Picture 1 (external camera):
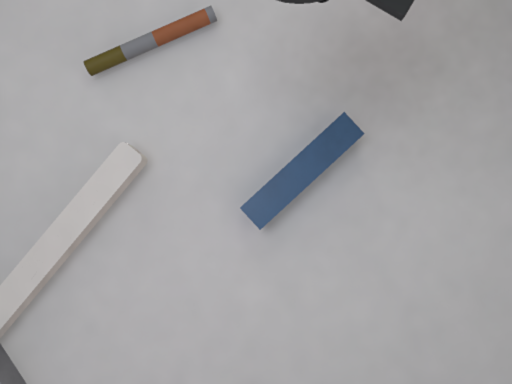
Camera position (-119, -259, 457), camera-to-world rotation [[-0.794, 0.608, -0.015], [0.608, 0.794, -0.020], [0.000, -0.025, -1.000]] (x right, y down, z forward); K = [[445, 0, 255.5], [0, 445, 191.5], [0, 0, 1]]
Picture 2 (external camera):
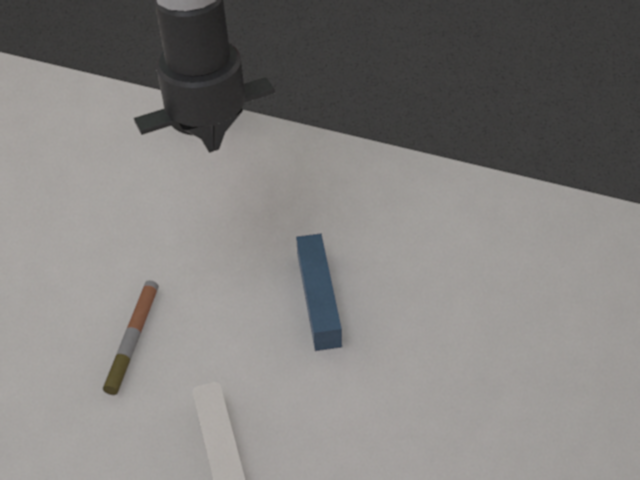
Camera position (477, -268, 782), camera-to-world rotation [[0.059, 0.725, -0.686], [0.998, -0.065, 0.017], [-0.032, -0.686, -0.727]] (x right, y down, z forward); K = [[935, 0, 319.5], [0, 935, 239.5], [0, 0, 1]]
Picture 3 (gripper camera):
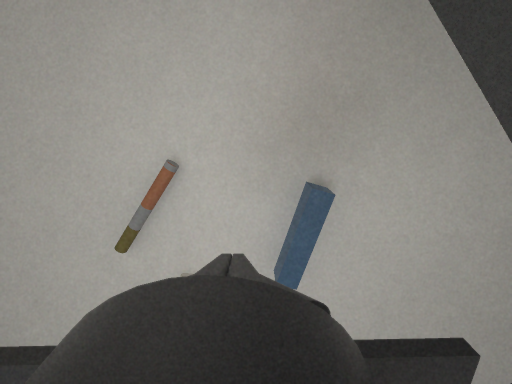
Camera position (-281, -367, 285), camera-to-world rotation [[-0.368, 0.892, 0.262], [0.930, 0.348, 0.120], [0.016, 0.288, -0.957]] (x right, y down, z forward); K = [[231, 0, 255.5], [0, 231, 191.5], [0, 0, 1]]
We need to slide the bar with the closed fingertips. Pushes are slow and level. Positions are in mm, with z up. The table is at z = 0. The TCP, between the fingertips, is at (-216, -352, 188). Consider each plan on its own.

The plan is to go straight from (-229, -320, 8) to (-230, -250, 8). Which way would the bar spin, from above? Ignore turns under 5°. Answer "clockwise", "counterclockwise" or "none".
clockwise

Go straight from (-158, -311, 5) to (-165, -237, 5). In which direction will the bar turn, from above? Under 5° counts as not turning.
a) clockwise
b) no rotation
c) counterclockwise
c

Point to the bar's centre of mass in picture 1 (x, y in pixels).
(300, 171)

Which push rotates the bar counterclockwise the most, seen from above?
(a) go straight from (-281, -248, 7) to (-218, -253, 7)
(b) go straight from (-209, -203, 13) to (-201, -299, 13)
(b)

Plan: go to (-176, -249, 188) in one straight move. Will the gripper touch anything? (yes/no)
no

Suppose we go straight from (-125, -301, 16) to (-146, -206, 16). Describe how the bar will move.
It slides, and turns counterclockwise by about 55° (seen from above).
